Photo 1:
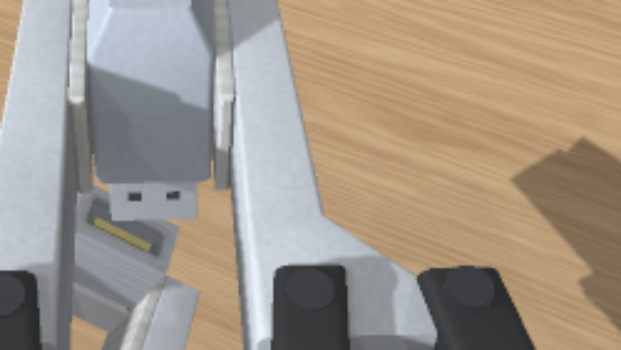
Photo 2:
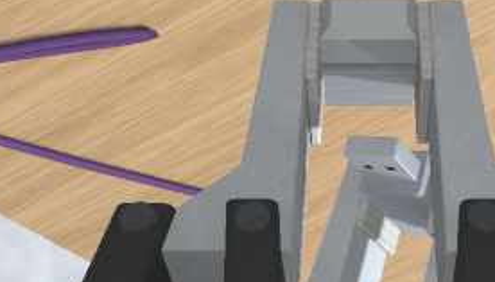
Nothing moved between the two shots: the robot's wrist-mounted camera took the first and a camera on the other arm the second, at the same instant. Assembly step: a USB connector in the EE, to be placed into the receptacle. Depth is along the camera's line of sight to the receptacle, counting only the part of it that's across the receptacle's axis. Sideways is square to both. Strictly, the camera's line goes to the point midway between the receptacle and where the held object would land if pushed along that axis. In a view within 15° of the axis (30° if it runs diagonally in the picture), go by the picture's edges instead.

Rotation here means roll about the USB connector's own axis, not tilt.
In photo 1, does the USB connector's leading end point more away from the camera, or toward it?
away
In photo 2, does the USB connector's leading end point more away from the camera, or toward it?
toward
